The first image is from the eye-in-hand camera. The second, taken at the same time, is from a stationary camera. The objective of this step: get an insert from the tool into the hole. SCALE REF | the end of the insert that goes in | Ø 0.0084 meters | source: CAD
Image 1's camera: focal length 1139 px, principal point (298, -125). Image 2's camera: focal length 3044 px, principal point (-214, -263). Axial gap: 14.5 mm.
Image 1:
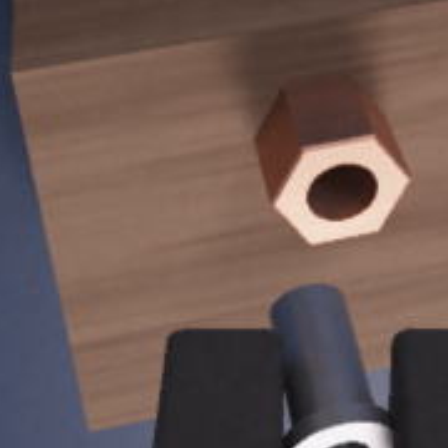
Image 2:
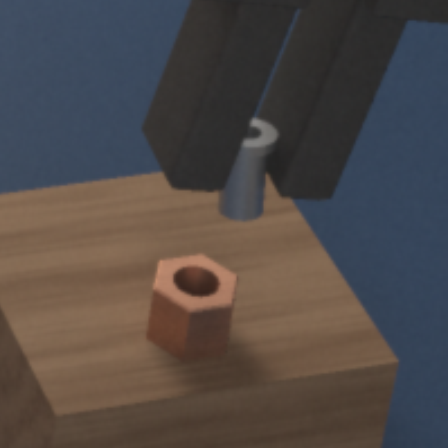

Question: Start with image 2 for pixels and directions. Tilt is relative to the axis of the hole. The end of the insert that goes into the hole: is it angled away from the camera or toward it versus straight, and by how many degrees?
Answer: Toward the camera, 8°
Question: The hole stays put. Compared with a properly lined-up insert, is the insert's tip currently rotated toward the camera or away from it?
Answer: The tip is rotated 8° toward the camera.
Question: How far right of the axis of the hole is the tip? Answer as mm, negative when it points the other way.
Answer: +5.7
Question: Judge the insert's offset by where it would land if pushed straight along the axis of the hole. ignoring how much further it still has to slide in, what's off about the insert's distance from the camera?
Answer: it's too far
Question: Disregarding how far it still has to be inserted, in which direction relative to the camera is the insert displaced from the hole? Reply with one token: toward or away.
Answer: away
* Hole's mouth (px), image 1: (342, 192)
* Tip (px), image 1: (307, 308)
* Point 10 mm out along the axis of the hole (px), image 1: (363, 254)
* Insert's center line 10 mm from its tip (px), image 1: (328, 396)
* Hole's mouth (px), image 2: (196, 281)
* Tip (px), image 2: (240, 209)
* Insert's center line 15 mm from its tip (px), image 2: (246, 137)
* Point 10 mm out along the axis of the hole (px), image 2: (203, 239)
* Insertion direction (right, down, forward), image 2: [-0.06, 0.87, 0.50]
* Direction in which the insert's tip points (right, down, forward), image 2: [-0.02, 0.93, 0.36]
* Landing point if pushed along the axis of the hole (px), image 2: (229, 271)
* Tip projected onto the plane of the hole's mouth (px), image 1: (282, 213)
